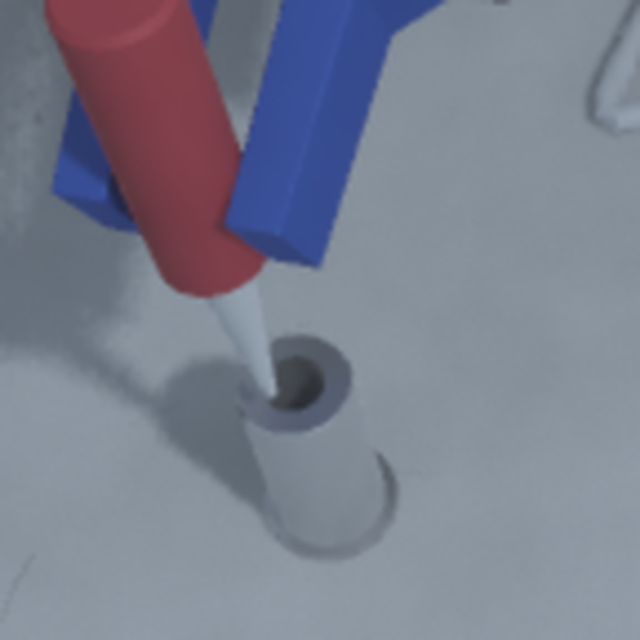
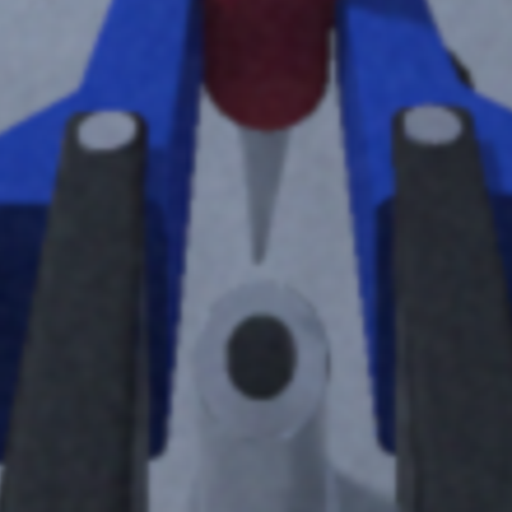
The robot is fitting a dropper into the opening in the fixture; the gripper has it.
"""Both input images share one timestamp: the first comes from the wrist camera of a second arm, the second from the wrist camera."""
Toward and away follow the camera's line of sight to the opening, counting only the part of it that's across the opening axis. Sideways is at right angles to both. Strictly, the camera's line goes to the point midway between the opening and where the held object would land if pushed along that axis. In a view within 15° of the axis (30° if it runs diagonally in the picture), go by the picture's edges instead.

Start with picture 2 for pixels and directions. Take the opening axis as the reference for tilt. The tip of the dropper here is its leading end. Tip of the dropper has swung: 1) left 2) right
1
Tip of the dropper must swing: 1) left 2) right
2
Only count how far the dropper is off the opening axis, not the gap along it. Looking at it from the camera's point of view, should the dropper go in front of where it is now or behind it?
front
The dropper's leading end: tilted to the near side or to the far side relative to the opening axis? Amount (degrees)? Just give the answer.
1° to the far side
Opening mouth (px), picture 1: (293, 384)
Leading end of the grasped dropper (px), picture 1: (270, 392)
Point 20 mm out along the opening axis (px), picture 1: (270, 315)
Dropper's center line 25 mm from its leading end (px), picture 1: (234, 300)
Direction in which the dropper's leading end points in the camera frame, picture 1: [0.08, 0.57, 0.82]
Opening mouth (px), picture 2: (261, 356)
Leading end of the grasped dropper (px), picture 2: (258, 257)
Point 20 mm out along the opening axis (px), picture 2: (259, 262)
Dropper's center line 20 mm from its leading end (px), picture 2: (262, 162)
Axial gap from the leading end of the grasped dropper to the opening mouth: 9.2 mm
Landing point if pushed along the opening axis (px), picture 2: (258, 298)
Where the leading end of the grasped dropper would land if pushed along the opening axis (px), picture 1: (281, 422)
